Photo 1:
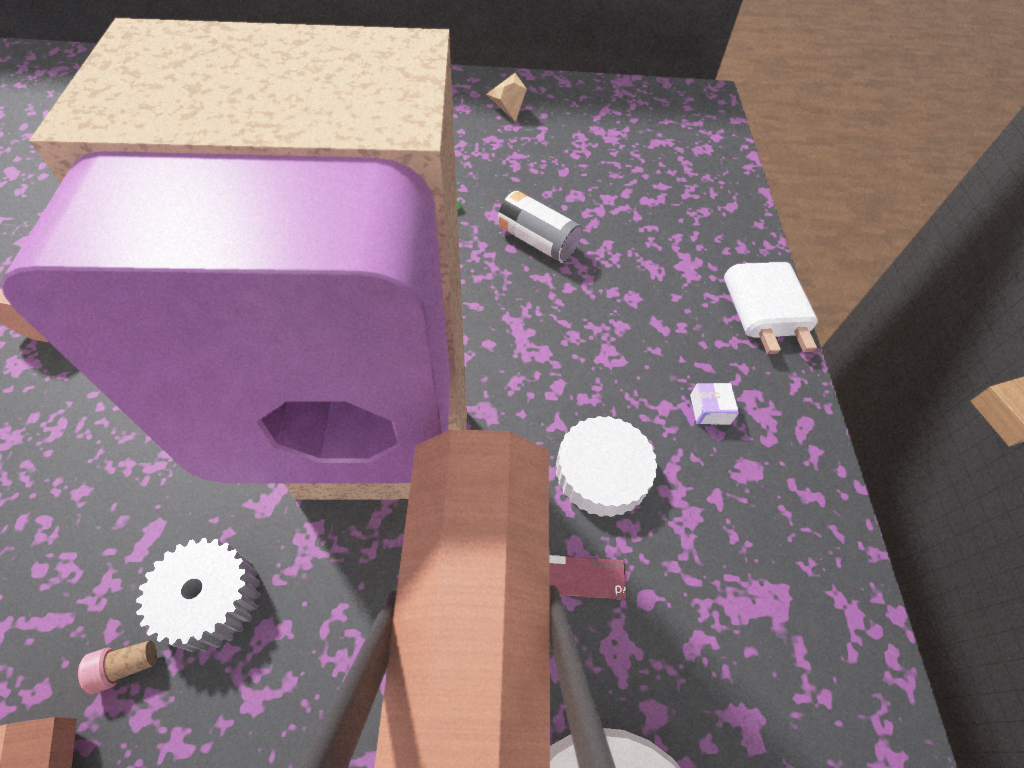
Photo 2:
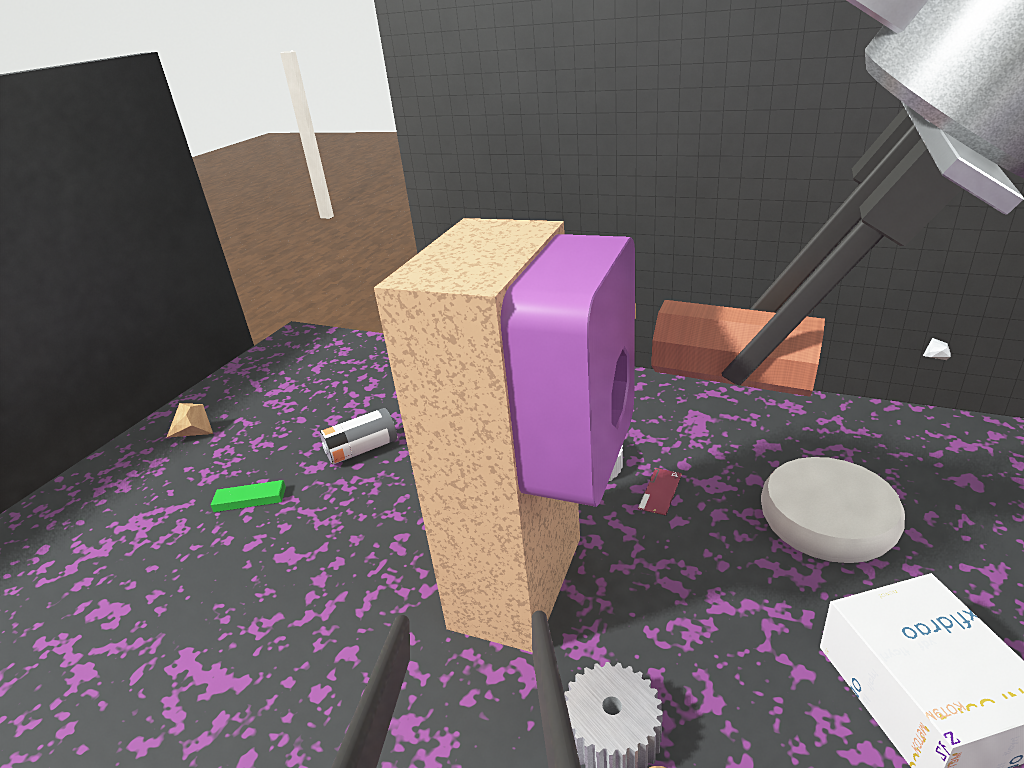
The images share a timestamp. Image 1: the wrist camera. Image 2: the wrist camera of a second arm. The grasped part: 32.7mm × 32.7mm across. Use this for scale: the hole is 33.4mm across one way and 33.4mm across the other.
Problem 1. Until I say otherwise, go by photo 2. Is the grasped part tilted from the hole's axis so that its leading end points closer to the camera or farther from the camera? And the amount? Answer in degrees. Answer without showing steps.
Farther, 2 degrees
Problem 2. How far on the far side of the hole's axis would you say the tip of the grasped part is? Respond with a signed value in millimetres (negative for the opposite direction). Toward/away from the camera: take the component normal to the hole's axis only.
32
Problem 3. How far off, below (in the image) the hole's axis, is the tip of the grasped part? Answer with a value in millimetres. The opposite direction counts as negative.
-26
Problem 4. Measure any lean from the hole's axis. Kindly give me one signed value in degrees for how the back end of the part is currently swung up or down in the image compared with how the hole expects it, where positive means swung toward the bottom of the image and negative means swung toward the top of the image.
+3°
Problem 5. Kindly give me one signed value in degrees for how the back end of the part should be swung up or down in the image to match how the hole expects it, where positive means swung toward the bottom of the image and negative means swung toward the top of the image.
-3°
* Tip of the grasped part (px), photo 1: (482, 458)
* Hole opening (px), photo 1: (331, 435)
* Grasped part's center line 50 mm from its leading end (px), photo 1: (469, 678)
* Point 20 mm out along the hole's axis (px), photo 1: (319, 506)
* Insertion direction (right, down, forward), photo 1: [-0.02, -0.84, 0.54]
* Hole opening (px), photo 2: (620, 388)
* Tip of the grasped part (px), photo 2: (659, 336)
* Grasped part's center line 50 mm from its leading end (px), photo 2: (769, 351)
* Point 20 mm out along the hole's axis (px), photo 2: (666, 393)
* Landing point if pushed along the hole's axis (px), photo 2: (639, 334)
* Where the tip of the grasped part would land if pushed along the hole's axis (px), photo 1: (483, 424)
